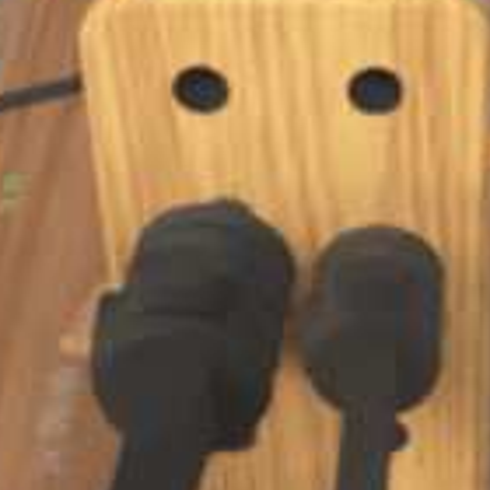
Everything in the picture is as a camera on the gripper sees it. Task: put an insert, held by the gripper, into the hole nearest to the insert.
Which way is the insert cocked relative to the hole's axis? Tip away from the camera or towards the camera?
towards

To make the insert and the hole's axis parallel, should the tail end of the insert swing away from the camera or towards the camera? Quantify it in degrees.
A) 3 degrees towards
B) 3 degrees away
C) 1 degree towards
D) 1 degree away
A

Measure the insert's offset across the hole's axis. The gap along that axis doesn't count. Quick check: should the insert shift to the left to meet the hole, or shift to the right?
It should shift to the left.

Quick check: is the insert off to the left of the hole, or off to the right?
It's off to the right.

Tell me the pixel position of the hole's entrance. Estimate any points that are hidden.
(201,90)

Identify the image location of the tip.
(228,217)

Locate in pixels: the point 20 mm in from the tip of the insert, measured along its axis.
(197,330)

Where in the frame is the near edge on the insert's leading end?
(234,196)

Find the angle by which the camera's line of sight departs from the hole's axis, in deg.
34

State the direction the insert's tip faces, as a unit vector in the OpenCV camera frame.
[0.04, -0.49, 0.87]

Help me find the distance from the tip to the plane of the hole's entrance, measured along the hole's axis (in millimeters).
29.3

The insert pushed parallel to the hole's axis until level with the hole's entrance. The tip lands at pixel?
(257,94)
